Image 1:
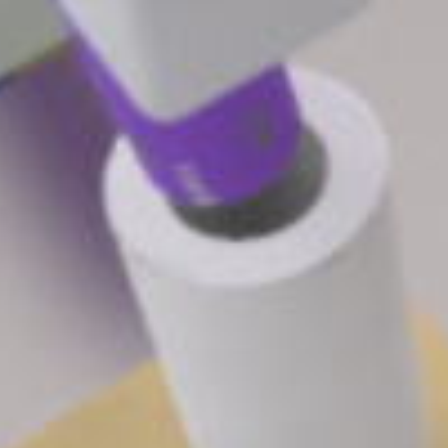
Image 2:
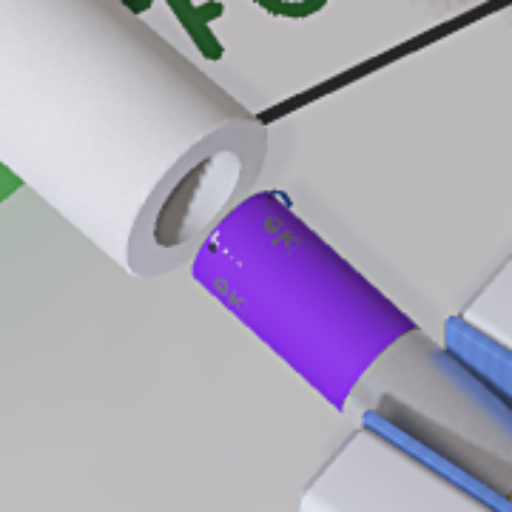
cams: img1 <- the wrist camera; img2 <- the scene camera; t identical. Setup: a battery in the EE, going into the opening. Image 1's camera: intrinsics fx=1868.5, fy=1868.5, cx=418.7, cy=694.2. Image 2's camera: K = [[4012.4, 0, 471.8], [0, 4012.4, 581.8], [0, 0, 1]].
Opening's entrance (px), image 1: (245, 172)
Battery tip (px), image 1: (220, 134)
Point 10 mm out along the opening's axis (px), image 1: (224, 91)
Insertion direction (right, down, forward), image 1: [0.09, 0.42, 0.91]
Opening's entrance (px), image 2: (197, 199)
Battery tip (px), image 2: (230, 233)
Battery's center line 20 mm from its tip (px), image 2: (345, 338)
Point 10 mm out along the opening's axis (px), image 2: (253, 247)
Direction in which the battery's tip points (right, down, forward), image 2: [-0.72, -0.66, 0.19]
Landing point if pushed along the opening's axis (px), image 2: (197, 205)
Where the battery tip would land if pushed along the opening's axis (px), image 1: (232, 180)
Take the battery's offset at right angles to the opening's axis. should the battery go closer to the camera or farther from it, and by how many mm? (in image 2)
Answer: closer to the camera, 1 mm
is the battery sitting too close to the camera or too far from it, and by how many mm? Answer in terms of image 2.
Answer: too far from the camera, 1 mm
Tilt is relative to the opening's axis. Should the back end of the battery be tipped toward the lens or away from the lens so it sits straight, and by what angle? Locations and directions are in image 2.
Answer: Toward the lens, 7°
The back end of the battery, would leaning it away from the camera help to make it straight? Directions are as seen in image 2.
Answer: No
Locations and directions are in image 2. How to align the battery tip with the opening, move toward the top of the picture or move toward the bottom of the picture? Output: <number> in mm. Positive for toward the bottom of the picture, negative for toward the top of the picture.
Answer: -1
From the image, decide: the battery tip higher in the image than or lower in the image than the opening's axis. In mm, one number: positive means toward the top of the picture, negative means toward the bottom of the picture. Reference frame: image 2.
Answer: -1
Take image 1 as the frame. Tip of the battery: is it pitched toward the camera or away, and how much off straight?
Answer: Away, 4°
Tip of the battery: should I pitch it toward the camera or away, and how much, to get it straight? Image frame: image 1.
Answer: Toward, 4°
